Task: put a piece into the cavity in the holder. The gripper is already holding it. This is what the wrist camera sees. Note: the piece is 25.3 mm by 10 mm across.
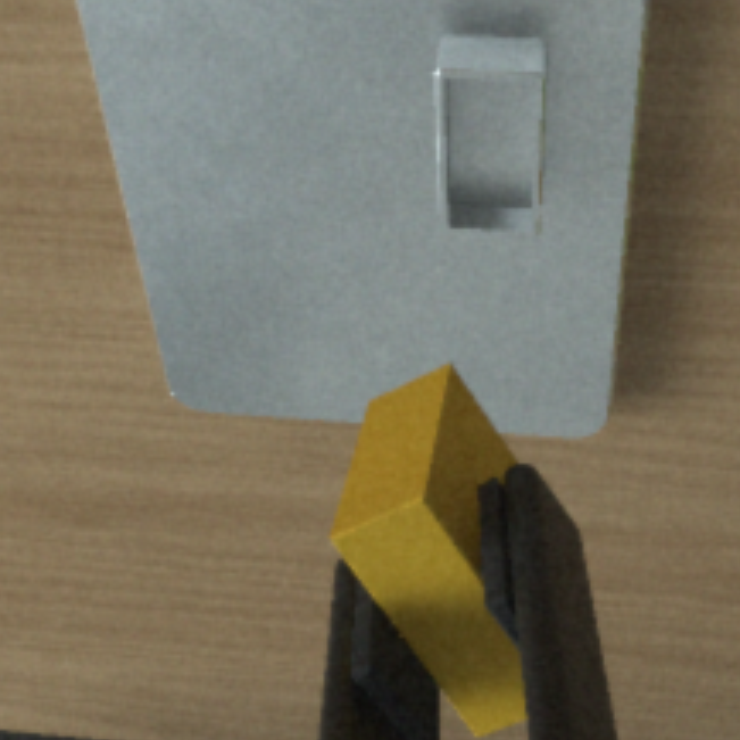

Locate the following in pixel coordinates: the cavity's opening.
(489, 158)

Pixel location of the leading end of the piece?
(473, 472)

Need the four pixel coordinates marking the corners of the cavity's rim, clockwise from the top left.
(444, 77), (535, 81), (531, 232), (448, 227)

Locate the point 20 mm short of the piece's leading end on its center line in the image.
(453, 606)

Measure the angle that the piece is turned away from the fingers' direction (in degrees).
7°

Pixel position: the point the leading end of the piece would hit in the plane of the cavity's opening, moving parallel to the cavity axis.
(503, 151)

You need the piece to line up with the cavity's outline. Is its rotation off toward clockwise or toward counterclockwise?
It's off toward counterclockwise.

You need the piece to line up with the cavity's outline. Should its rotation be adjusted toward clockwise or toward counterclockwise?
It should be adjusted toward clockwise.

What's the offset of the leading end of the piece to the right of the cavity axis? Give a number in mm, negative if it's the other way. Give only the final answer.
1.8

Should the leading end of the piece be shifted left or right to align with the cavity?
left

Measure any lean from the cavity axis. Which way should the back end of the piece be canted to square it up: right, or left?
It should be canted right.

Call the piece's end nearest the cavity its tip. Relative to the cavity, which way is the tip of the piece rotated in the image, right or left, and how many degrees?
Right, 2 degrees

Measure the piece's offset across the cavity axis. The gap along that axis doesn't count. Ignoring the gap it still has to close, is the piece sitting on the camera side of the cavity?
Yes

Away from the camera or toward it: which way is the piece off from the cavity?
toward

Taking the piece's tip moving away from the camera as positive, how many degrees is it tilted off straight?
18°

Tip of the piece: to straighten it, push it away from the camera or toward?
Toward
